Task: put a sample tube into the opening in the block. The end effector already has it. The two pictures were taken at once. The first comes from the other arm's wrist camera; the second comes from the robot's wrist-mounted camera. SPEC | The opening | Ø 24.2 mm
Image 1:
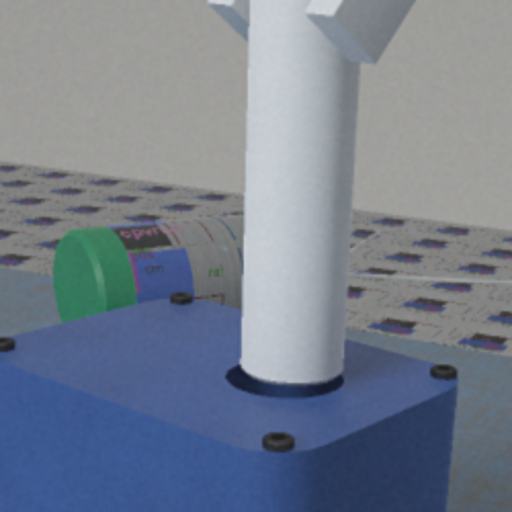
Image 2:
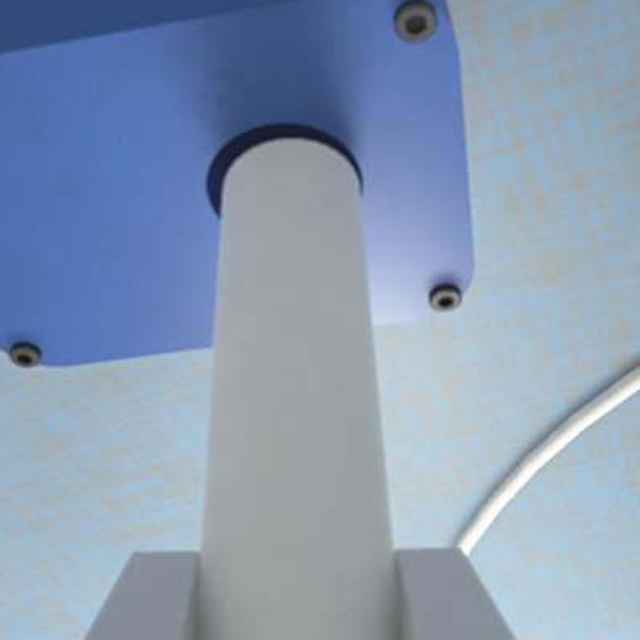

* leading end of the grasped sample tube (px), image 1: x=291, y=370
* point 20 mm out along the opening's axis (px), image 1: x=288, y=282
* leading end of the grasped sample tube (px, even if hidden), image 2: x=291, y=190
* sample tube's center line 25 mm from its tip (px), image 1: x=296, y=249
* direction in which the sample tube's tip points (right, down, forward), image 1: [-0.05, 0.93, 0.37]
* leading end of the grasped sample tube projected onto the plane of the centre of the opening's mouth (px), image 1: x=291, y=378
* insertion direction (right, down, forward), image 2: [-0.01, -0.72, 0.69]
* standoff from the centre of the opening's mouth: 1.7 mm
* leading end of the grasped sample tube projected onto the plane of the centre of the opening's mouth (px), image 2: x=291, y=183
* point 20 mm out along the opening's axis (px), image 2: x=284, y=279
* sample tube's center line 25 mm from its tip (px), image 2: x=293, y=310
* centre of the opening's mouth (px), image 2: x=284, y=187
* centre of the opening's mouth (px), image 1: x=284, y=377
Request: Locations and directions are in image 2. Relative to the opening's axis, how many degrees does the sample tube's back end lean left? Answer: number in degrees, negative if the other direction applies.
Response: 0
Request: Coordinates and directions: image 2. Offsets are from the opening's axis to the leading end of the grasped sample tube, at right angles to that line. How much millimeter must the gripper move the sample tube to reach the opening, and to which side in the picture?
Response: 1.1 mm to the left
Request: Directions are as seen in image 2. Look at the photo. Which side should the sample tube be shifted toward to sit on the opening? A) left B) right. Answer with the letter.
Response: A
